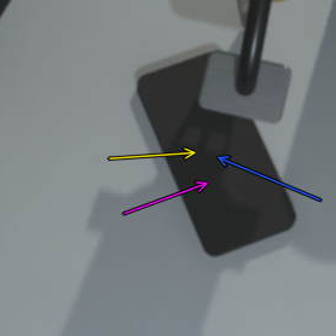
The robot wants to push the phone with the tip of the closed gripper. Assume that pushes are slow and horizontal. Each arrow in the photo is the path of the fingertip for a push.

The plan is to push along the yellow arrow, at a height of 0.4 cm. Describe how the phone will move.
It slides along with almost no turn.
